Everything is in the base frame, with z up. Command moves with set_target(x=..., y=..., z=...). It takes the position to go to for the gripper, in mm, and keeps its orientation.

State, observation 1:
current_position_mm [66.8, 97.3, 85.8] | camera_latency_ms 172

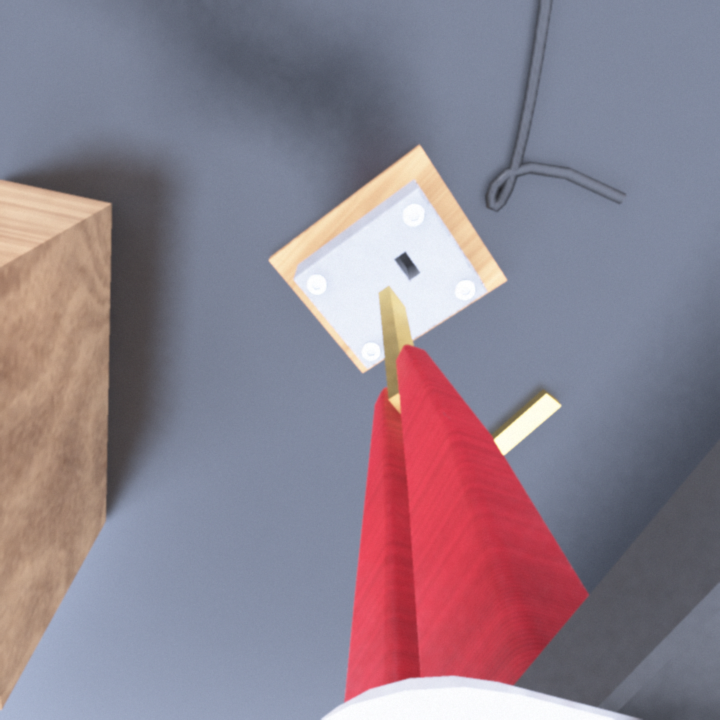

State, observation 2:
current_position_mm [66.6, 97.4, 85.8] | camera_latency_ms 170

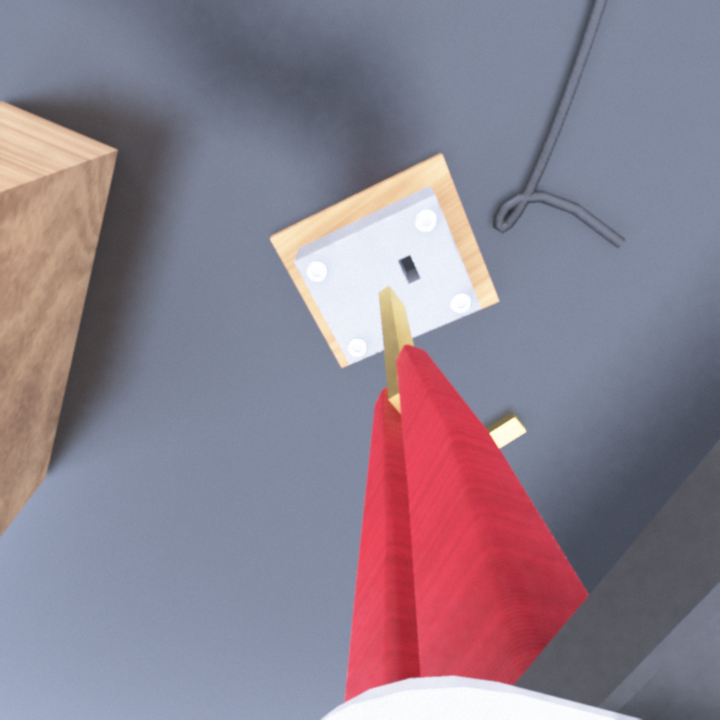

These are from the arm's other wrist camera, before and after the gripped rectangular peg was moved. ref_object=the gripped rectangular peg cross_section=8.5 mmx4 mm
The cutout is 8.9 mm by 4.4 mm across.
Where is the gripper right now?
[66.6, 97.4, 85.8]
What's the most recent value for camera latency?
170 ms
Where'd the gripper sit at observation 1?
[66.8, 97.3, 85.8]
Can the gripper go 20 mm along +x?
set_target(x=86.6, y=97.4, z=85.8)
